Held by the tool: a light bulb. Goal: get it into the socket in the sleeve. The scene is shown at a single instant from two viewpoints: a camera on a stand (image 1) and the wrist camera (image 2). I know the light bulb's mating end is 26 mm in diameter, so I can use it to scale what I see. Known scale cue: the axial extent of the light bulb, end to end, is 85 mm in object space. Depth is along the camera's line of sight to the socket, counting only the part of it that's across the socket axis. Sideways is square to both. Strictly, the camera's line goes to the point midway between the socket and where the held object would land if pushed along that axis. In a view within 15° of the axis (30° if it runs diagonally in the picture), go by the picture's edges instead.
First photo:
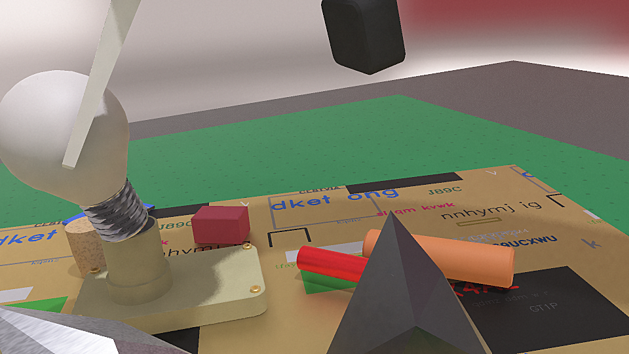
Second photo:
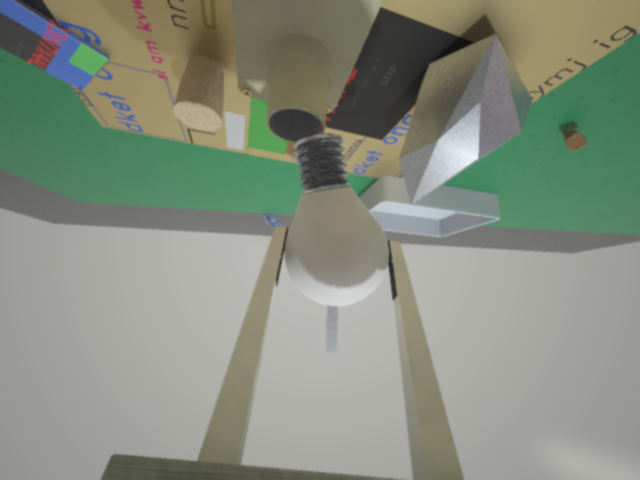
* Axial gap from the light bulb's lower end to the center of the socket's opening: 5.9 mm
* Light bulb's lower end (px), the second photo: (318, 140)

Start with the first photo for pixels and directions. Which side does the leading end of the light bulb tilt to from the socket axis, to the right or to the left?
Right

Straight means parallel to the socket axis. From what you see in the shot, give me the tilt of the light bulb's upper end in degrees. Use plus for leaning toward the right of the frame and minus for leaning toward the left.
-17°
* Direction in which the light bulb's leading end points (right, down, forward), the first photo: [0.24, 0.75, 0.62]
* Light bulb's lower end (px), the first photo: (125, 224)
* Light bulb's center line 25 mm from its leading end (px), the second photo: (325, 190)
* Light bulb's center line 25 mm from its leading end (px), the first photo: (101, 188)
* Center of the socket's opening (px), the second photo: (295, 126)
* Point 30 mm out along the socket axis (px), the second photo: (291, 182)
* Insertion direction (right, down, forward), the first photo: [0.07, 0.93, 0.35]

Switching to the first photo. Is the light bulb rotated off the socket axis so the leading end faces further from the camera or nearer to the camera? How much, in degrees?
14° further

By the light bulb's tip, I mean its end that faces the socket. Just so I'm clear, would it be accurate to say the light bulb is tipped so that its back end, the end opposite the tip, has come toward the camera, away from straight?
Yes
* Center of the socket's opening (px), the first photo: (128, 226)
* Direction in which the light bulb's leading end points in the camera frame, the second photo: [-0.16, -0.98, -0.09]
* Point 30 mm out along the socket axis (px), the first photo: (117, 172)
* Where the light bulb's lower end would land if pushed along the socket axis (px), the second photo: (318, 130)

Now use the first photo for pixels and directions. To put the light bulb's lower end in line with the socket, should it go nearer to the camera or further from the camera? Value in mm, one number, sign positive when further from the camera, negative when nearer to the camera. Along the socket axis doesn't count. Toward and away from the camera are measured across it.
11.6

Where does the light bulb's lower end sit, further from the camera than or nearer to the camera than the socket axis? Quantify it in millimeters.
11.6 mm nearer
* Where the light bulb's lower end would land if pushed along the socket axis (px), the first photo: (127, 235)
